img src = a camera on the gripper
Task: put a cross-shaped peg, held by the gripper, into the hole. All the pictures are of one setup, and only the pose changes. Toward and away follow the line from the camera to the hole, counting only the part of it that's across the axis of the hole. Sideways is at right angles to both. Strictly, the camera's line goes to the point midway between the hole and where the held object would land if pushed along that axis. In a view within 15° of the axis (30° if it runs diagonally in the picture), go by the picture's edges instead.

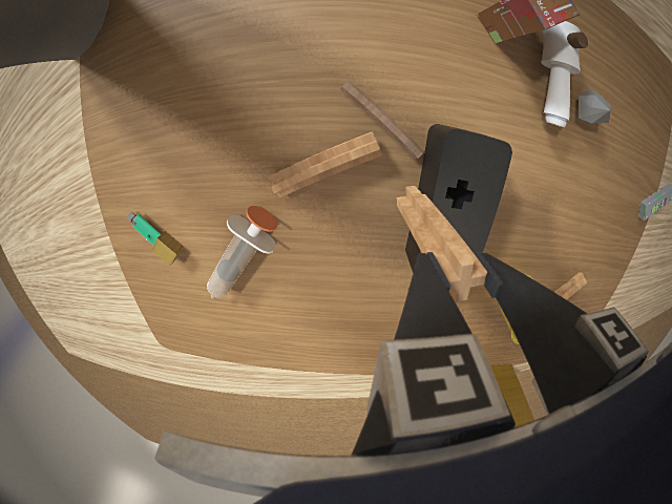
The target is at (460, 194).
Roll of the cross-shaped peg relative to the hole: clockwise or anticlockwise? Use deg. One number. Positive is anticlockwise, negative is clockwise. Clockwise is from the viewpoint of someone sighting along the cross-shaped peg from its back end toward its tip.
+13.7
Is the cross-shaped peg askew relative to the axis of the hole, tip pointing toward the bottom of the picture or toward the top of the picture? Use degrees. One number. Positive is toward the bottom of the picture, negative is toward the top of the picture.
-0.3
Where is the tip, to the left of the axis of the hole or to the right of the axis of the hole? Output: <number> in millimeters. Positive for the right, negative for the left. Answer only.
-31.0

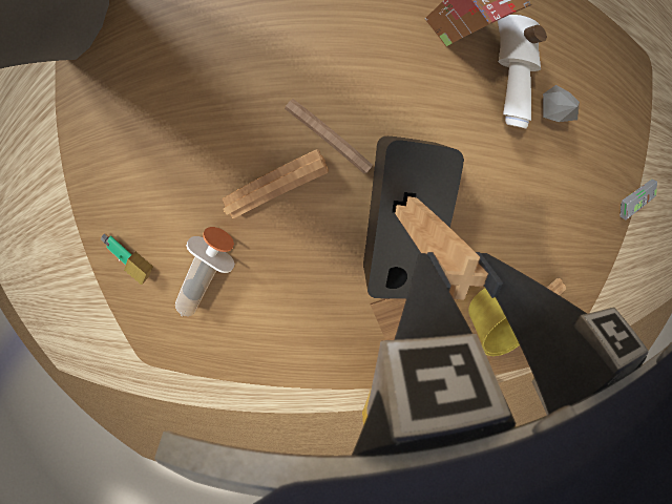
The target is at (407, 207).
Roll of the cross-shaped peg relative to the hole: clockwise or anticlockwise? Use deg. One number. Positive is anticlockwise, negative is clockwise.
-2.1
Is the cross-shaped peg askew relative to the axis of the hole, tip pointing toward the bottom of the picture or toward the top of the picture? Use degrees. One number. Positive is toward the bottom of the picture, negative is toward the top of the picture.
+3.2
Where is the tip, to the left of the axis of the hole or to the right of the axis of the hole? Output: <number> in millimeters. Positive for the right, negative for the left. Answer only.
-0.5
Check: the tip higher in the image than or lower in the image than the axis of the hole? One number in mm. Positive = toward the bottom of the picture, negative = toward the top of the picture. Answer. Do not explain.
-0.1

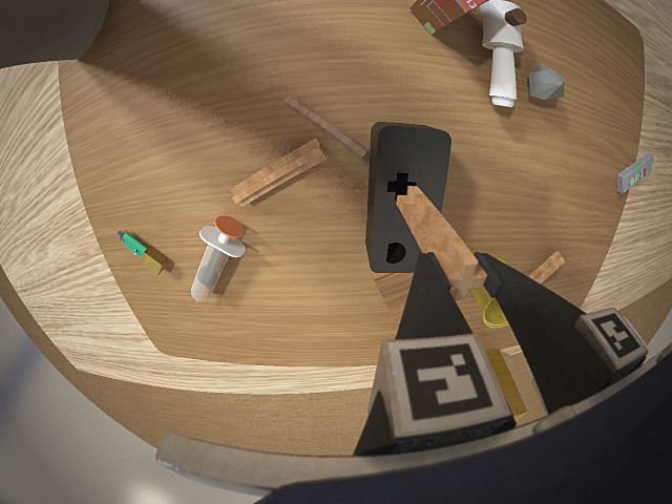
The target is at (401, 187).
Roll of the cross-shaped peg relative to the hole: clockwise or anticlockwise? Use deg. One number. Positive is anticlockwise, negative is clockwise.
0.0
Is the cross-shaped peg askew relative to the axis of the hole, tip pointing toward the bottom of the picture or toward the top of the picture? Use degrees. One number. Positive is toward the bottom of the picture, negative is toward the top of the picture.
0.0
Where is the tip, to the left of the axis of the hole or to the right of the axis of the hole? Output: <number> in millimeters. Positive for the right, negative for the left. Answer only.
0.0
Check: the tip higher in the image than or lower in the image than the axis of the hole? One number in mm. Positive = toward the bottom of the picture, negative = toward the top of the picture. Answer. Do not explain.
0.0

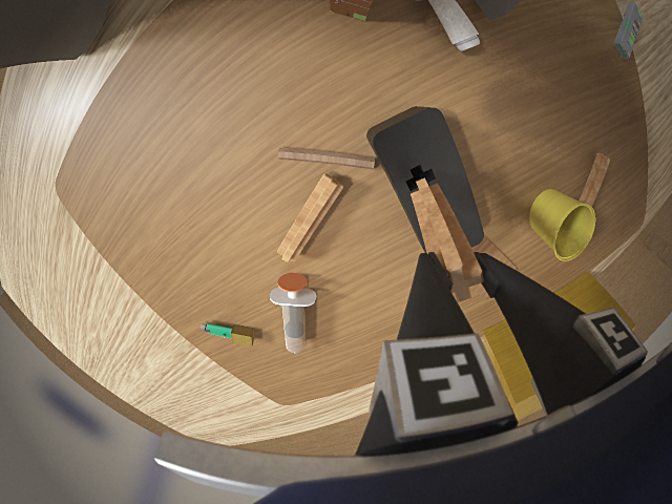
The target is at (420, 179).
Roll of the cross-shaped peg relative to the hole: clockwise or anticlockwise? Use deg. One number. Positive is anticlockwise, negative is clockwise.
-1.0
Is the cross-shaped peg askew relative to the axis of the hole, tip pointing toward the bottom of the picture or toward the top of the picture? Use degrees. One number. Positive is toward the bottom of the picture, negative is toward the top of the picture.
-4.7
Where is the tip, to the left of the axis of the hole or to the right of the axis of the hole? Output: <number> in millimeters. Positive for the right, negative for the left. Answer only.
-3.2
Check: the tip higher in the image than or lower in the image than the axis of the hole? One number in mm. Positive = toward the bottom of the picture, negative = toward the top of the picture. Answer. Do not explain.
+1.0

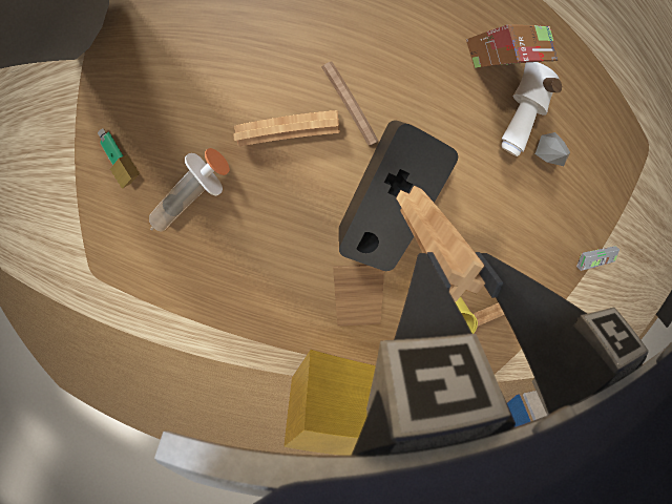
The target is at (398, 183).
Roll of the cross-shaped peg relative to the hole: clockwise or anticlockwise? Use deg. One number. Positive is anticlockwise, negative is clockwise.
0.0
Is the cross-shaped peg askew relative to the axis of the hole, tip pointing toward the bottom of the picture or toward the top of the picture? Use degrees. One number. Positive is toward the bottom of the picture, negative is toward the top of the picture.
0.0
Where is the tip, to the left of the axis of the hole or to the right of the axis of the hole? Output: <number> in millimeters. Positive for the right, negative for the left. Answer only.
+0.2
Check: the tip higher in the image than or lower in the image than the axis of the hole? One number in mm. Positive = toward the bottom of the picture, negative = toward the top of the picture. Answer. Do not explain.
0.0

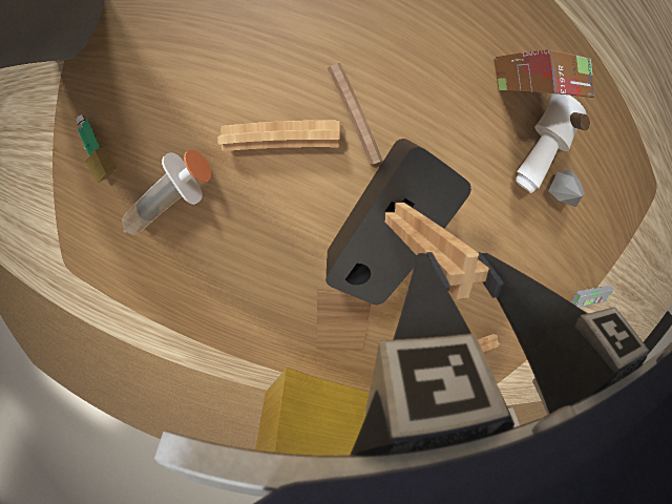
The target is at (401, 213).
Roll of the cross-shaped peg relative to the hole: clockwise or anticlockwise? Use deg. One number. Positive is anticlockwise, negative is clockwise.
+29.4
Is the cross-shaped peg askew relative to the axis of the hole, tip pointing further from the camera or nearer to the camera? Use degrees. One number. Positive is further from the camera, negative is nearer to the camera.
+5.3
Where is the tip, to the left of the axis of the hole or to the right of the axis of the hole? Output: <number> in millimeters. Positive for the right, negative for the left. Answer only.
-1.9

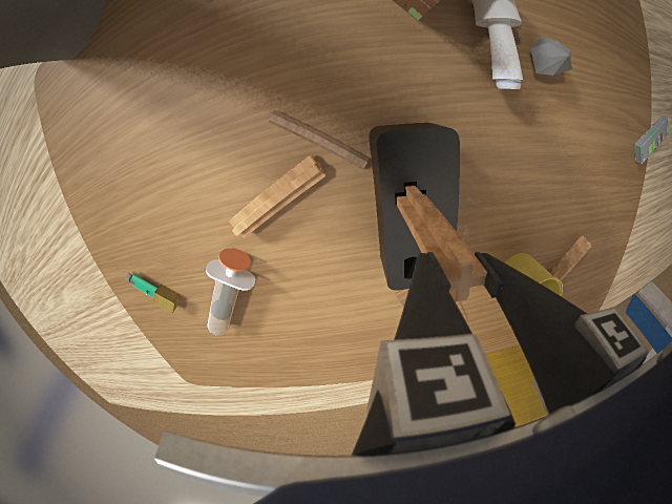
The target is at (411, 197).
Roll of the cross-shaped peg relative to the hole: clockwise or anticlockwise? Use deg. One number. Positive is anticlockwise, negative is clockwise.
0.0
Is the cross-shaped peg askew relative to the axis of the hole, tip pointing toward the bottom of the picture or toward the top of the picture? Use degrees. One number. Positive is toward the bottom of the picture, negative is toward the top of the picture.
-0.1
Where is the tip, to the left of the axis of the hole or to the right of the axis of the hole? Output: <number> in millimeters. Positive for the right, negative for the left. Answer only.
-0.8
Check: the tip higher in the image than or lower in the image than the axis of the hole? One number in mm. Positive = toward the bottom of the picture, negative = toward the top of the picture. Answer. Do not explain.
+0.3

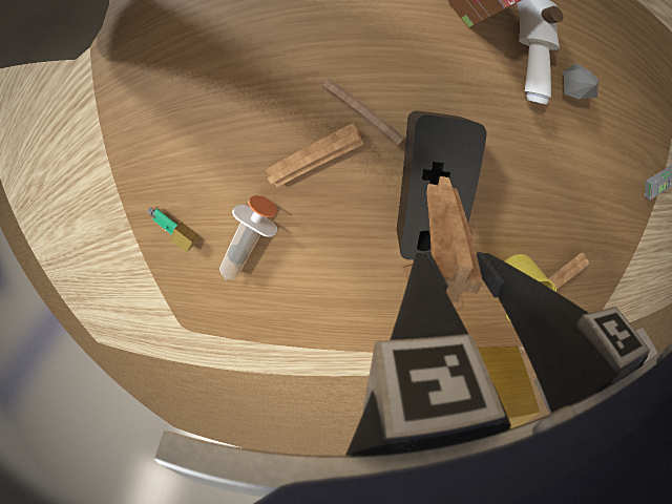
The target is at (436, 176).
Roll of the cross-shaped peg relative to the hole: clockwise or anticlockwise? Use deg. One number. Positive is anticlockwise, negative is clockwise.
-1.3
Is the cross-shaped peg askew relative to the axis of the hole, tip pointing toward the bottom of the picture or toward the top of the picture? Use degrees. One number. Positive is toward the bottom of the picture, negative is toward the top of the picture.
-4.0
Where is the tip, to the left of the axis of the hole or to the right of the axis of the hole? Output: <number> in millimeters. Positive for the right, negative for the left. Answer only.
-3.0
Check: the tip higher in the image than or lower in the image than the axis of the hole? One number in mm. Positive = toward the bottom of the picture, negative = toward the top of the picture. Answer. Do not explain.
-0.1
